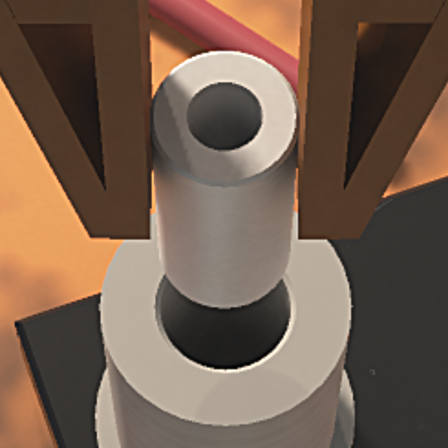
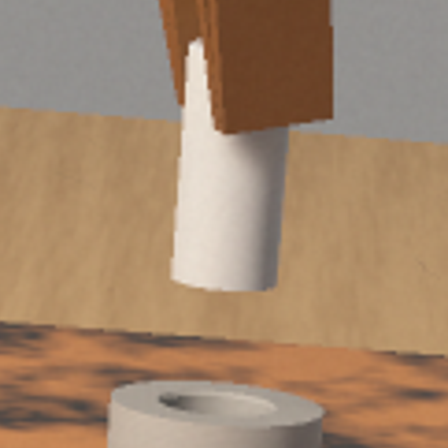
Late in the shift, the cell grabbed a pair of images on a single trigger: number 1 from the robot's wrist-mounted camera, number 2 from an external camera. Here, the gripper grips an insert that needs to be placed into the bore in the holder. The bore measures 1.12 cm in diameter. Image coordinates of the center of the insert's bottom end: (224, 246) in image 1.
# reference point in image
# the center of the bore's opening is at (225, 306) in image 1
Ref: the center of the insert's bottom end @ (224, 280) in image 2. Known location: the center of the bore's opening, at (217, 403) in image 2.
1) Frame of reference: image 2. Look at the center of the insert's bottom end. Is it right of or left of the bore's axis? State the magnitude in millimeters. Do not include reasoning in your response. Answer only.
0.2 mm left
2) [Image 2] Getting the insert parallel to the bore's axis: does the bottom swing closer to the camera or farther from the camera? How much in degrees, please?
0°
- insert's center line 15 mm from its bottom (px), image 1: (224, 165)
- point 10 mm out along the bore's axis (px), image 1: (225, 260)
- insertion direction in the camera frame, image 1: [0.02, 0.34, 0.94]
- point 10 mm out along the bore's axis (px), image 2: (224, 303)
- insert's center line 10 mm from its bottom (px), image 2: (232, 179)
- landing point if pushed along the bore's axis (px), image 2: (215, 403)
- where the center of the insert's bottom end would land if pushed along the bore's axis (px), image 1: (224, 303)
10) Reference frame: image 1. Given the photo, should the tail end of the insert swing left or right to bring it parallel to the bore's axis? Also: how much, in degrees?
0°
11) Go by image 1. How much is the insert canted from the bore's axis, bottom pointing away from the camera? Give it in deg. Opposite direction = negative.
0
